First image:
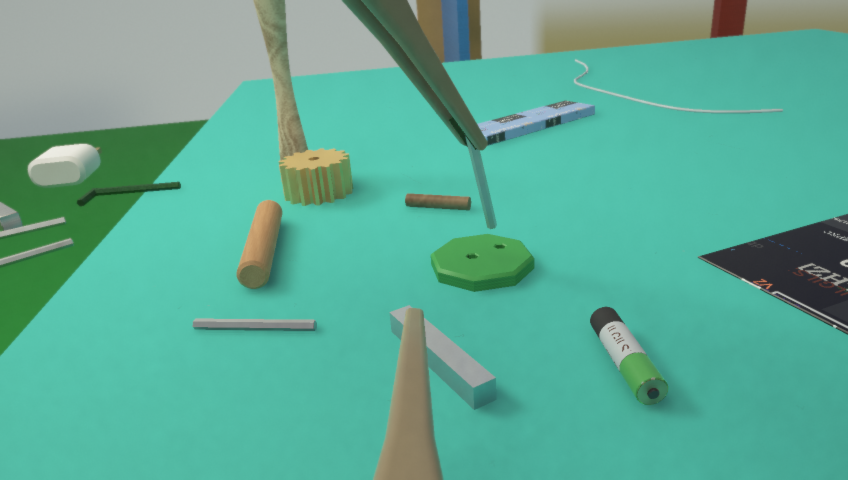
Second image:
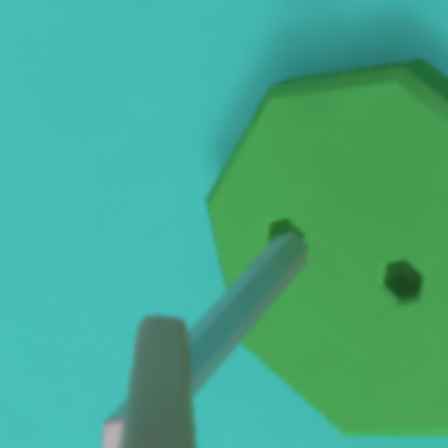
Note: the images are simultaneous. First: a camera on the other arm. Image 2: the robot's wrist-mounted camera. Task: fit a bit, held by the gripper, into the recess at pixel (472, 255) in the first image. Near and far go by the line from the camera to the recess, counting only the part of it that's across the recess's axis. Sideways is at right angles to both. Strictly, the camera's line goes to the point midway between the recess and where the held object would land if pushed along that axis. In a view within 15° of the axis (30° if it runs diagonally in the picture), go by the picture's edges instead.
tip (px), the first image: (492, 226)
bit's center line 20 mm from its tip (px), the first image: (483, 188)
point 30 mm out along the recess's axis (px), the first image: (469, 194)
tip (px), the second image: (291, 250)
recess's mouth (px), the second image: (400, 281)
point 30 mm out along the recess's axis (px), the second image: (269, 367)
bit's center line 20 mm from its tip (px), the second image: (236, 312)
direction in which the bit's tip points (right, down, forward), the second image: [0.33, -0.22, 0.92]
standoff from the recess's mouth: 14.3 mm
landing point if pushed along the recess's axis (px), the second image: (352, 215)
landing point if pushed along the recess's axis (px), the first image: (493, 255)

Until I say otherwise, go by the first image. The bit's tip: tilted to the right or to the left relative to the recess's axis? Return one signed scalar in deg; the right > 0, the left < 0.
9.8

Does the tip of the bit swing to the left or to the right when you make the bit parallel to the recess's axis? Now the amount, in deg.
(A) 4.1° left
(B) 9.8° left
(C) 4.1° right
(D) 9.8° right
B

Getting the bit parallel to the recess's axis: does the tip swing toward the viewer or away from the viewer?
toward

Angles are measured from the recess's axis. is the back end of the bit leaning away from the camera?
no

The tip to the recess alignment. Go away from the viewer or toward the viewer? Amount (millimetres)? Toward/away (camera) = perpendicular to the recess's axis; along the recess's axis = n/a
0.4 mm away

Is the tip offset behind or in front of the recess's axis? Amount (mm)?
0.4 mm in front
